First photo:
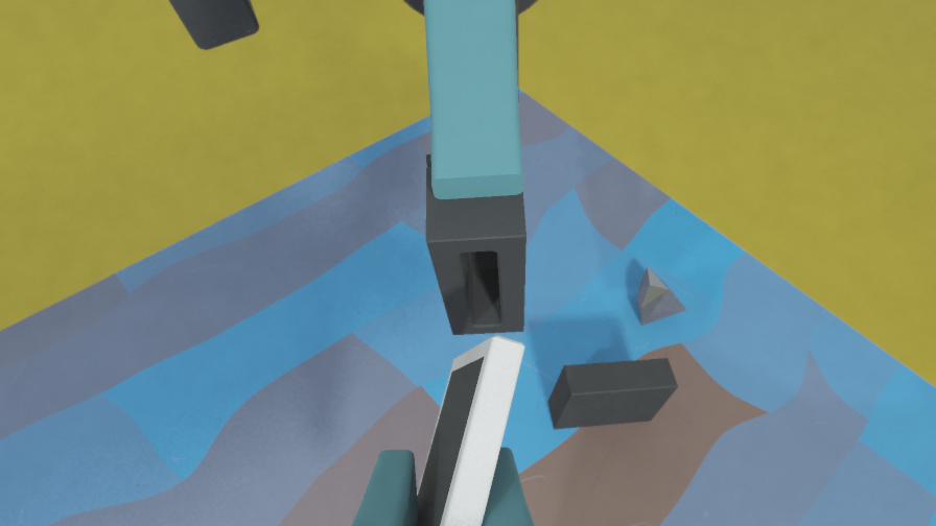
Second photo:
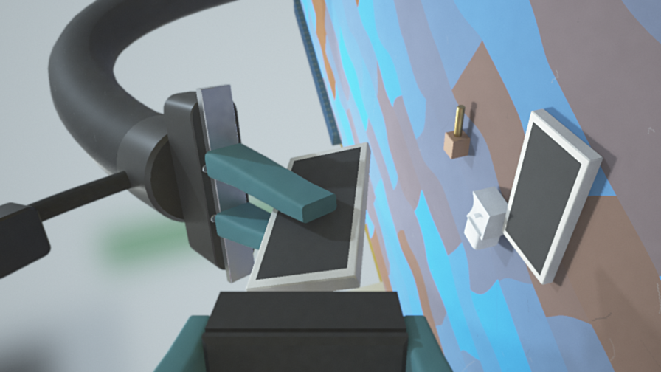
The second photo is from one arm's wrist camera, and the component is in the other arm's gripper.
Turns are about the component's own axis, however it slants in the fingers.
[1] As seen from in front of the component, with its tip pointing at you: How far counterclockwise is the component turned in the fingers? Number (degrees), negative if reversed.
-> 13

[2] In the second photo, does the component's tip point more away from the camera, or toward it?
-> toward

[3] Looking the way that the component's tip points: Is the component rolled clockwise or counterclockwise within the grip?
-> clockwise

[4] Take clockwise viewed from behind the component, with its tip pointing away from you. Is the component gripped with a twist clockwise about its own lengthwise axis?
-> yes
